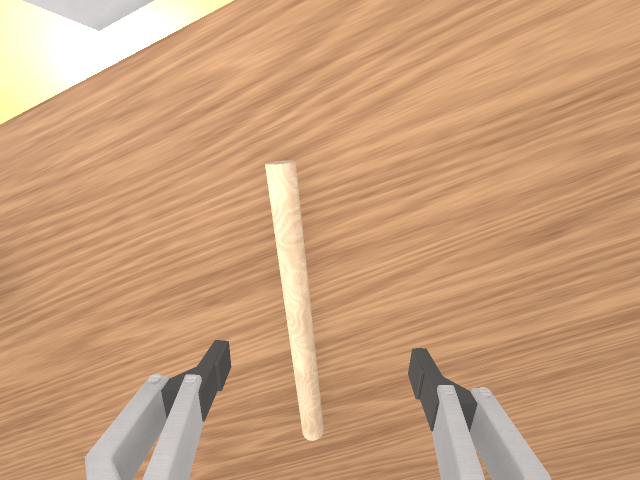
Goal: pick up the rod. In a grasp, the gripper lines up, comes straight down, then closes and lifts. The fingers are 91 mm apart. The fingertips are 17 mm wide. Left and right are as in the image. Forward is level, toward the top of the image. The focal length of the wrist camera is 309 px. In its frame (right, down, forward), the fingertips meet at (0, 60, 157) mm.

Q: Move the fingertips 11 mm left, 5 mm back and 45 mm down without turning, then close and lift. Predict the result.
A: It's held firmly, and lifts cleanly.
